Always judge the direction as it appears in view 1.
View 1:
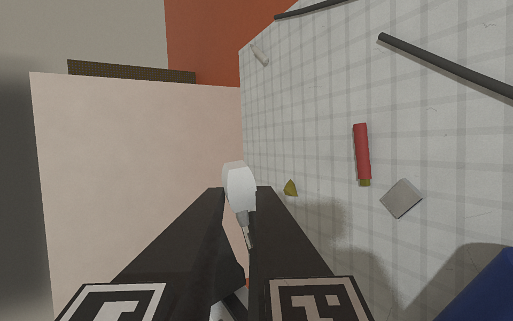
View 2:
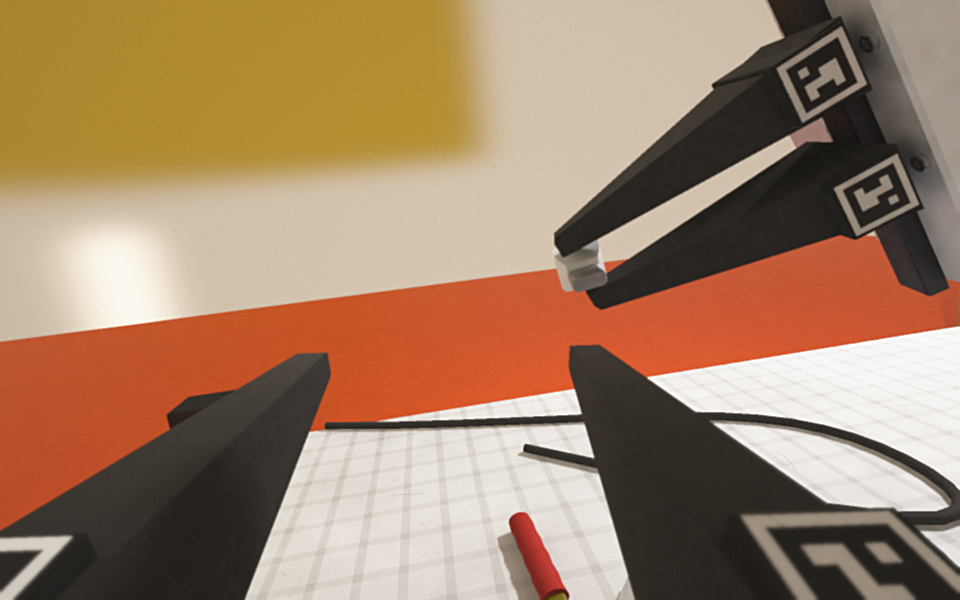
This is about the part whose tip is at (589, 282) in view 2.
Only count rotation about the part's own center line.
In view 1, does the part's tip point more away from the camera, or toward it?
Away

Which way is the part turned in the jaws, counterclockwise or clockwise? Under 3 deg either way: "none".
Counterclockwise

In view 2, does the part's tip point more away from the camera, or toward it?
Toward
